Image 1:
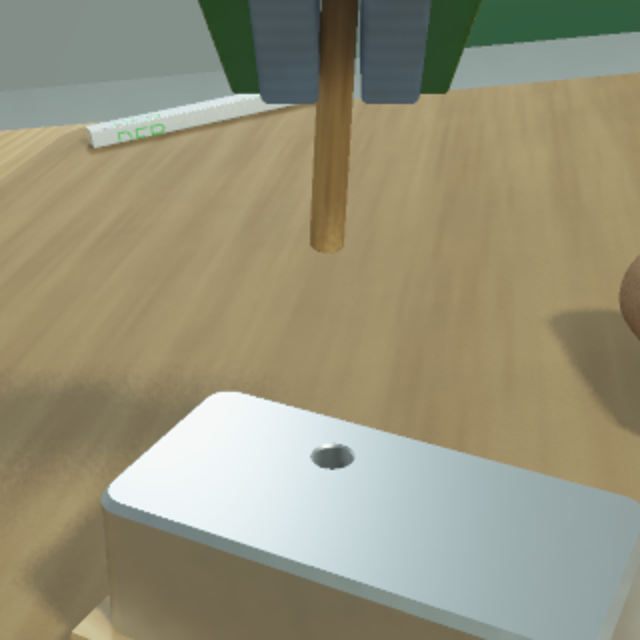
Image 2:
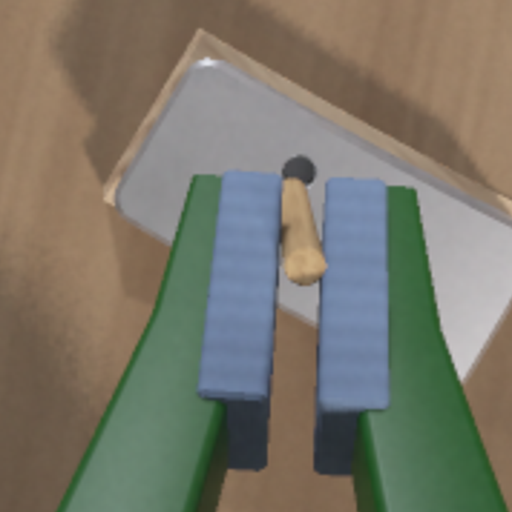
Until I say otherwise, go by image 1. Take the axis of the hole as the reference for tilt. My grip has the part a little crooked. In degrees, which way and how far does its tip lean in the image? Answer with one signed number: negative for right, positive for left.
3.3°
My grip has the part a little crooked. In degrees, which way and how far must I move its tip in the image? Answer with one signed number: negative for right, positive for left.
-3.3°
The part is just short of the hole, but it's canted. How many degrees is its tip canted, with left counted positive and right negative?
+3.3°
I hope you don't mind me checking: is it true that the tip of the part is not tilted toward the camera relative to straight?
Yes
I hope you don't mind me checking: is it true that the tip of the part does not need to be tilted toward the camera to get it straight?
No
